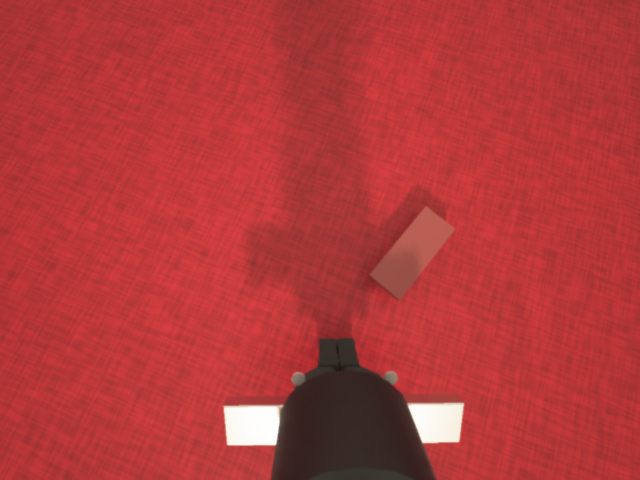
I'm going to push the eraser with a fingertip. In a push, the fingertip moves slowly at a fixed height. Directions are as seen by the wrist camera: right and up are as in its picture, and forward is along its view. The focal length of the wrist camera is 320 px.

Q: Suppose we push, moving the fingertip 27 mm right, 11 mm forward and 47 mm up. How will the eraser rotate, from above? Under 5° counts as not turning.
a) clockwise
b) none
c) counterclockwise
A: a
